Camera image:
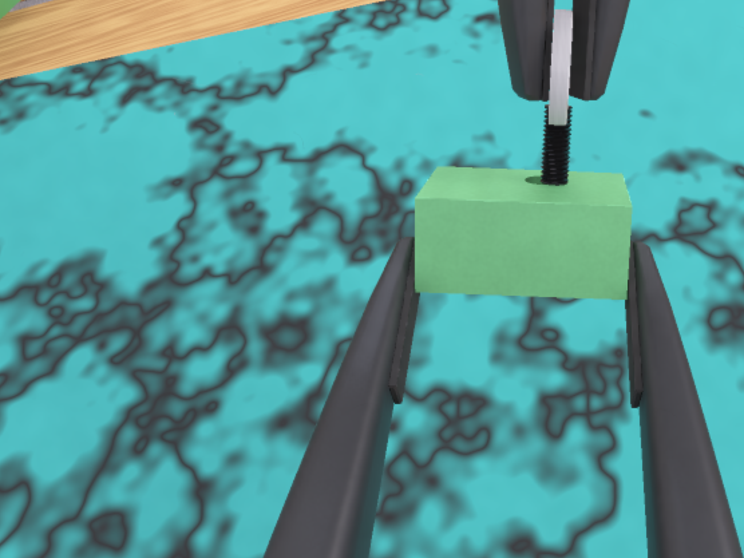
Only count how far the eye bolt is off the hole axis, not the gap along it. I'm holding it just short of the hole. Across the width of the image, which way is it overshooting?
To the right.

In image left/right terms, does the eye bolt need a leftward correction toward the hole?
Yes

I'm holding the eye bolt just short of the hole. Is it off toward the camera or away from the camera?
It's off toward the camera.

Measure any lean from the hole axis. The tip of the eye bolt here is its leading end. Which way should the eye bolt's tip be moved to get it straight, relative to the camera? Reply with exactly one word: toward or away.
away

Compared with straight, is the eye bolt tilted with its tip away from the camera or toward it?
It's tilted with its tip toward the camera.
